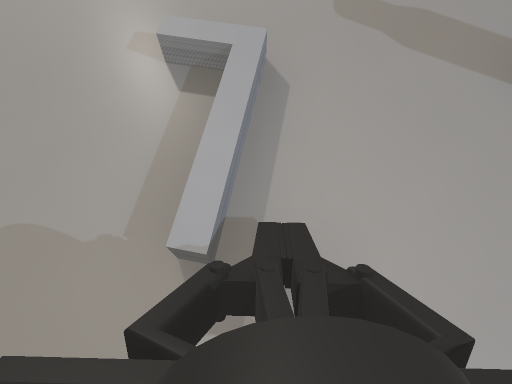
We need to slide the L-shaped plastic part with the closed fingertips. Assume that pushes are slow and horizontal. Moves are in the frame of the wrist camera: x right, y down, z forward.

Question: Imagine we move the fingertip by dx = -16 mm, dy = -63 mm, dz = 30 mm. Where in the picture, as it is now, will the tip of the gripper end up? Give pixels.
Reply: (245, 107)

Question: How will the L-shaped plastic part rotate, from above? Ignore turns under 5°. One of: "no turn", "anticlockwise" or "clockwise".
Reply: no turn
